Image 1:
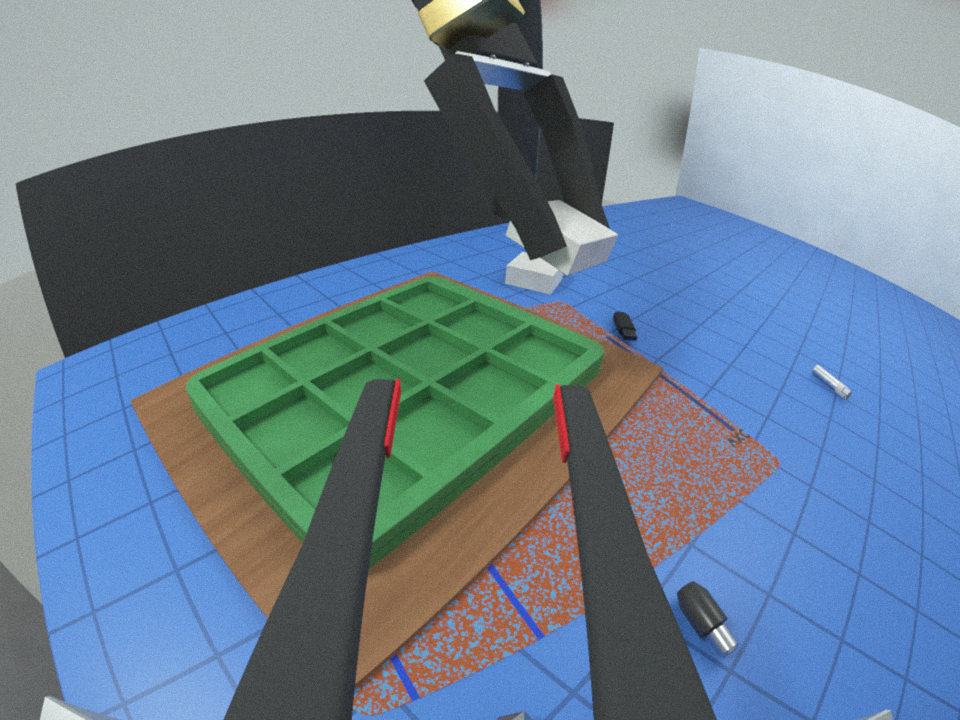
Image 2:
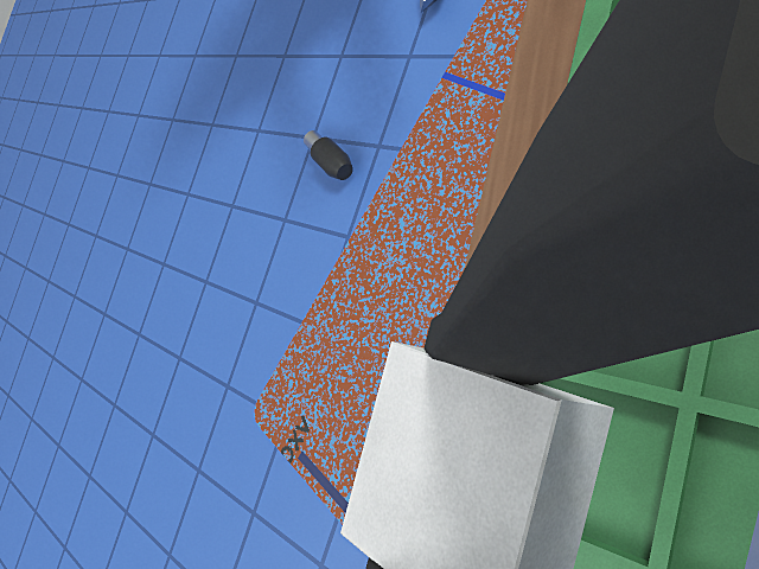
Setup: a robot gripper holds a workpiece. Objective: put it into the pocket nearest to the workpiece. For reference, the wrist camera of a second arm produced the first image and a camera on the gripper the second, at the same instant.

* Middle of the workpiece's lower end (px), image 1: x=557, y=248
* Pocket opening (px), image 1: x=541, y=348
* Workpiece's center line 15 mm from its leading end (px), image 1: x=565, y=227
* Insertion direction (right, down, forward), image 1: [-0.07, 0.83, 0.55]
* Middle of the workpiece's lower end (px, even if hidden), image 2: x=493, y=476
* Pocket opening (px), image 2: x=584, y=460
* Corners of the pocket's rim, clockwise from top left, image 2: x=530, y=371, x=679, y=407, x=647, y=567, x=500, y=507
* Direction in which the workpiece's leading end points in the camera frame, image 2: [0.73, 0.21, 0.65]
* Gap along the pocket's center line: 71.8 mm
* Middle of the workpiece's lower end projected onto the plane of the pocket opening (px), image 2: x=583, y=464
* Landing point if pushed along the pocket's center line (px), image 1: x=542, y=348

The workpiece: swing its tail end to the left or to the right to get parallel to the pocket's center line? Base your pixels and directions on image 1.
Left

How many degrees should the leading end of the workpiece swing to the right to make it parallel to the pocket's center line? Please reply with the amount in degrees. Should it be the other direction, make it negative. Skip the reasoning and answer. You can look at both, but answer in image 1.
12

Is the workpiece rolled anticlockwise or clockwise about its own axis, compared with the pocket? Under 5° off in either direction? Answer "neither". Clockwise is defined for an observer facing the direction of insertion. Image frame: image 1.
neither

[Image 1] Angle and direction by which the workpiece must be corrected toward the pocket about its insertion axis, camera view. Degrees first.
3° counterclockwise

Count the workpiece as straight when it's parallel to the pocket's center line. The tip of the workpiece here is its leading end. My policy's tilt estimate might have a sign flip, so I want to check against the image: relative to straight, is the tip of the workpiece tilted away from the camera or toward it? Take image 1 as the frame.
The tip is tilted away from the camera.

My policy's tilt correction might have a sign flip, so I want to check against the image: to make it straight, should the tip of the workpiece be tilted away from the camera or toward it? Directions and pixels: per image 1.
The tip should be tilted toward the camera.

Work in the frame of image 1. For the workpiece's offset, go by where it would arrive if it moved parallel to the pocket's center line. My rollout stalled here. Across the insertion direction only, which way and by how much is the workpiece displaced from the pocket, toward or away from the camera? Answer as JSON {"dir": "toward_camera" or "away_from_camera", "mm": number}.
{"dir": "away_from_camera", "mm": 1.0}

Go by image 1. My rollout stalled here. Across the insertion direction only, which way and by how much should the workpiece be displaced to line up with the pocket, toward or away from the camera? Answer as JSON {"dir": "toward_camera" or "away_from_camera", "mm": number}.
{"dir": "toward_camera", "mm": 1.0}

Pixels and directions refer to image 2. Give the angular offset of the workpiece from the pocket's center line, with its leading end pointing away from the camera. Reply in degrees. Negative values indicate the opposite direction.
-12
